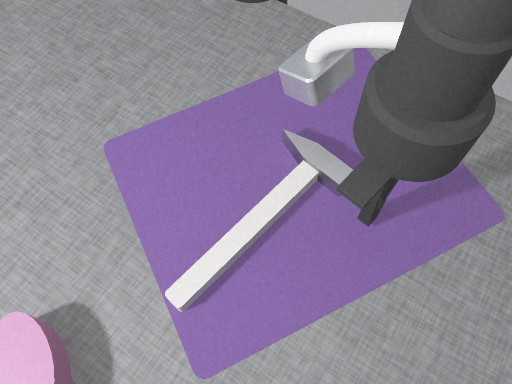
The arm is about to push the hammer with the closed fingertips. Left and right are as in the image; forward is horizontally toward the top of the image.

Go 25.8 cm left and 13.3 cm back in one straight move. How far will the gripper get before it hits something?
About 16.4 cm
